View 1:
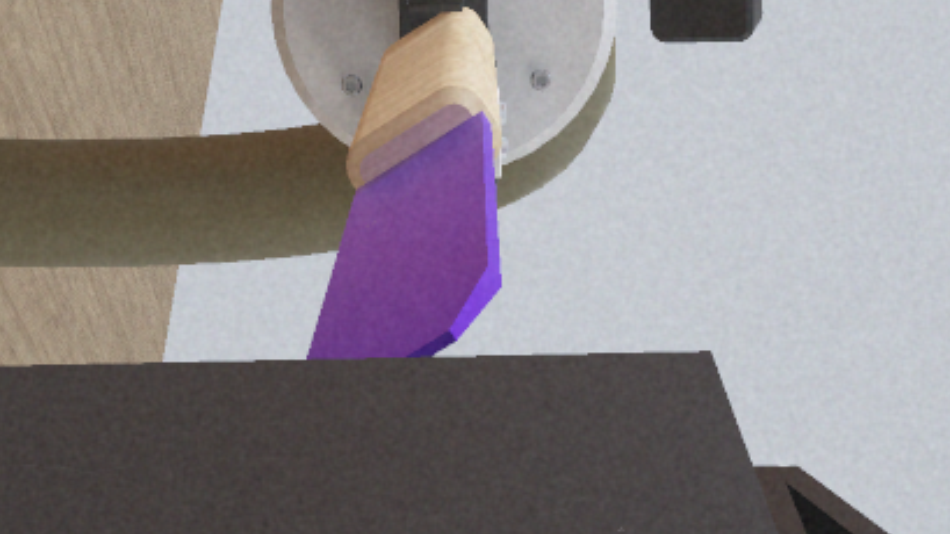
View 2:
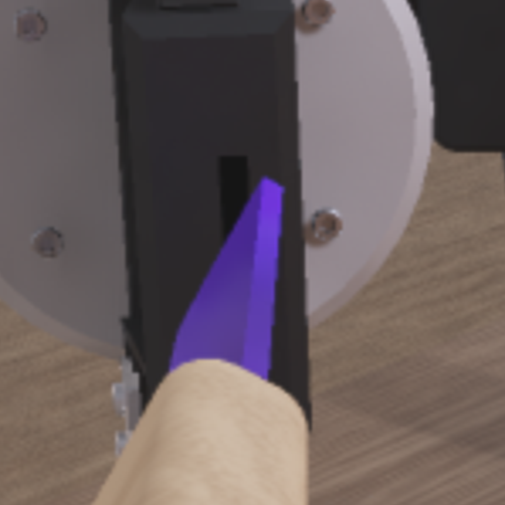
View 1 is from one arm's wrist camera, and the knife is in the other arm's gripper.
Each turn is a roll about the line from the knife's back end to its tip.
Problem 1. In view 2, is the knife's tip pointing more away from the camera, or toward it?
away
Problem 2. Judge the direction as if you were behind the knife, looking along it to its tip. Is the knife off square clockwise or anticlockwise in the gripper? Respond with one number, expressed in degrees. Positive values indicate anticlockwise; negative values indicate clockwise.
-31.2
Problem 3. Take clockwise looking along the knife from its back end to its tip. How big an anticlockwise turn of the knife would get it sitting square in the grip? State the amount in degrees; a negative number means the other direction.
31.2
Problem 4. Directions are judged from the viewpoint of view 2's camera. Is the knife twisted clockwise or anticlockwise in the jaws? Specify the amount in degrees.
31.2° clockwise
